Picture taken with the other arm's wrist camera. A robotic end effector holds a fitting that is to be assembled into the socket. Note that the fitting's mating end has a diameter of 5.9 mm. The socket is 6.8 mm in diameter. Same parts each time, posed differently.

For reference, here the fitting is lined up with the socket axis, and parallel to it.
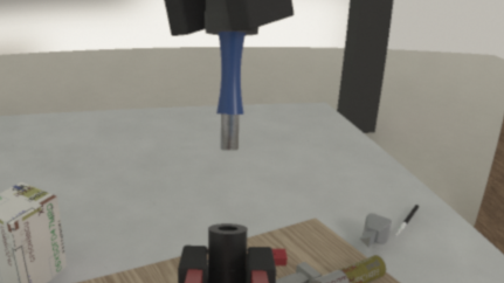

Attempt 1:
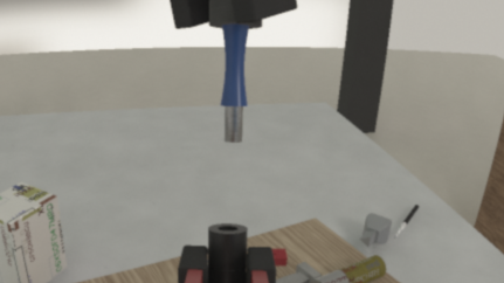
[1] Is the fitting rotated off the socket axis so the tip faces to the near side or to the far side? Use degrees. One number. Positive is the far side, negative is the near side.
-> 0.0
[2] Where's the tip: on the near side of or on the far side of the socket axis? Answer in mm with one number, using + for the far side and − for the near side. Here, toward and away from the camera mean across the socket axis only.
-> +1.0
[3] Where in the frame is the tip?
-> x=233, y=141
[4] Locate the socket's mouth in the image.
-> x=227, y=228

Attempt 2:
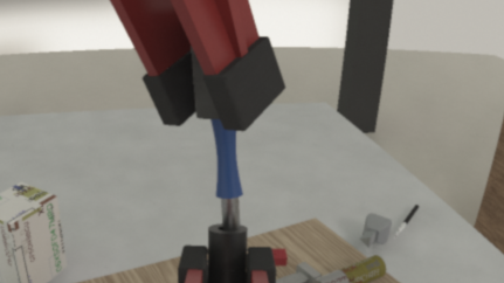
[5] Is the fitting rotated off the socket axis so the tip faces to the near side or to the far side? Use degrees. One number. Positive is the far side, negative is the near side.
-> +5.9
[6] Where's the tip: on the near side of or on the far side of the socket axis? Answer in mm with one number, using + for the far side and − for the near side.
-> -1.1
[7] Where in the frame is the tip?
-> x=231, y=227
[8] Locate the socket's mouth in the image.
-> x=227, y=228

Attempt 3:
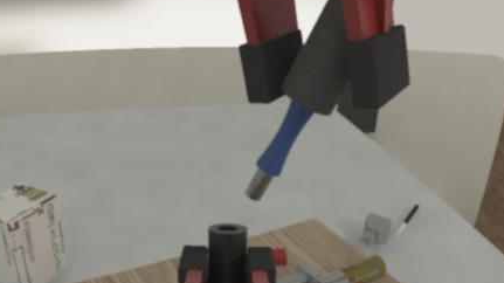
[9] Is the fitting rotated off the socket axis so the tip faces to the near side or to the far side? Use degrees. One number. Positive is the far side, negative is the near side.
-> +20.2
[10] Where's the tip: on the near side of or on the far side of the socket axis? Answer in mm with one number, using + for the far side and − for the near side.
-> +2.1
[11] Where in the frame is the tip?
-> x=252, y=195
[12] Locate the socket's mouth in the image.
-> x=227, y=228

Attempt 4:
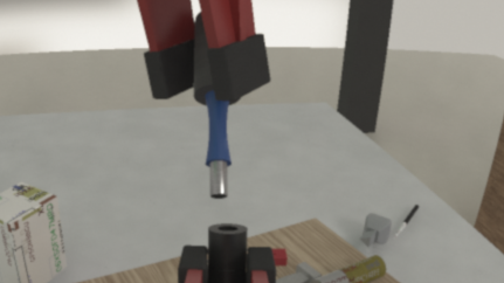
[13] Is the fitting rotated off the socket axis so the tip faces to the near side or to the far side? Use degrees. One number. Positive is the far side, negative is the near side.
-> -29.1
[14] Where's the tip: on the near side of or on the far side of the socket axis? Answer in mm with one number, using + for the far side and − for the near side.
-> +1.4
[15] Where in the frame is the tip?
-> x=218, y=196
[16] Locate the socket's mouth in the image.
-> x=227, y=228

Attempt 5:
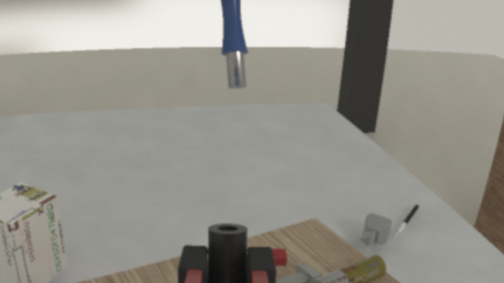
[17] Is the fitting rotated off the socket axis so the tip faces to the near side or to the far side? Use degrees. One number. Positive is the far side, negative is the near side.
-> -6.0
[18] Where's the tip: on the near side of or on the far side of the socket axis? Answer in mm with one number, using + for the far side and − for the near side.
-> +3.1
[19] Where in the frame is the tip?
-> x=237, y=88
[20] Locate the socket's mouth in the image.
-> x=227, y=228

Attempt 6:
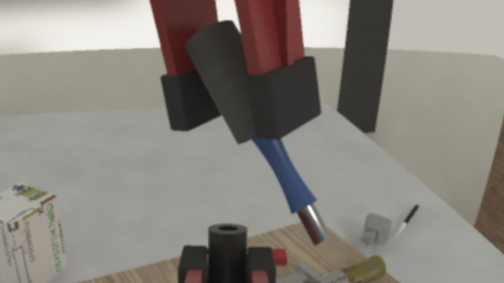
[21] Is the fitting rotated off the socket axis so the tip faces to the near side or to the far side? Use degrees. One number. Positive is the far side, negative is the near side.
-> -10.2
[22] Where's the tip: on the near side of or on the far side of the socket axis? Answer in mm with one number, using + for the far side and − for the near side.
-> -16.5
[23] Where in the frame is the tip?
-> x=322, y=240
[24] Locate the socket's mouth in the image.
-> x=227, y=228
